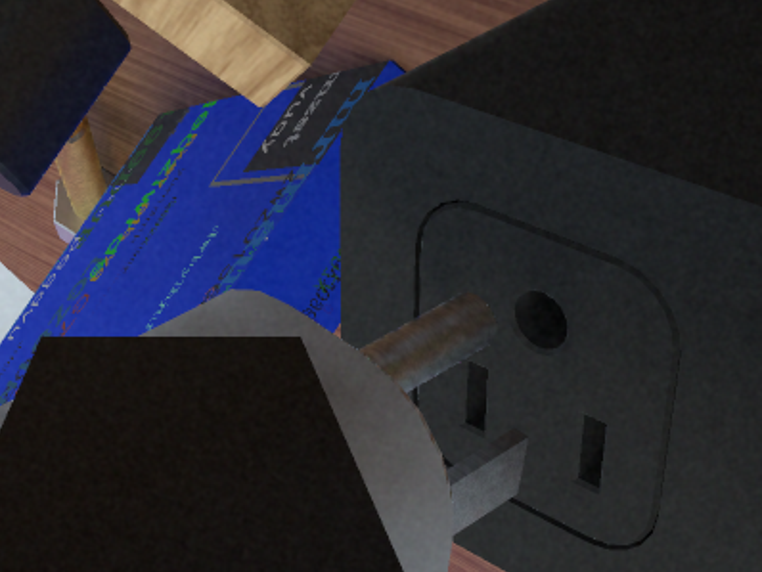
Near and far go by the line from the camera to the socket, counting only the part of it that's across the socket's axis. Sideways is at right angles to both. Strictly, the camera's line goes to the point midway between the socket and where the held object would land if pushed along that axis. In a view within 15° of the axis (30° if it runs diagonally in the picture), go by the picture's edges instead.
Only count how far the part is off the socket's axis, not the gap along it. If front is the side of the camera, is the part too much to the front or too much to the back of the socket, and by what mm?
Too much to the front, 4.5 mm.

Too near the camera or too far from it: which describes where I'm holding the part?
Too near the camera.

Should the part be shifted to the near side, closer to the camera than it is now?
No

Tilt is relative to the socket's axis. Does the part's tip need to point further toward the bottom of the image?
No

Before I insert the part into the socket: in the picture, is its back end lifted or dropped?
Lifted

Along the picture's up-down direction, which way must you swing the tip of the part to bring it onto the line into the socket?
Upward

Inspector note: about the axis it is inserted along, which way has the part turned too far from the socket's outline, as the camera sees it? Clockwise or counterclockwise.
clockwise

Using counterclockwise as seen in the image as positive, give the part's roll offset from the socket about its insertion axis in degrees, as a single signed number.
-6

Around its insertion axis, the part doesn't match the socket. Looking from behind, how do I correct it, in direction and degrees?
Counter-clockwise by 6°

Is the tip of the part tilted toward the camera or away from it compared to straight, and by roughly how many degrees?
Toward the camera, 2°

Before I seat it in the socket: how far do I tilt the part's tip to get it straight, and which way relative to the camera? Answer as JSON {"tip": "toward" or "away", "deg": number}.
{"tip": "away", "deg": 2}

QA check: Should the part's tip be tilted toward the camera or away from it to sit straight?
The tip should be tilted 2° away from the camera.

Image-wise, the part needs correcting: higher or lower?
Lower
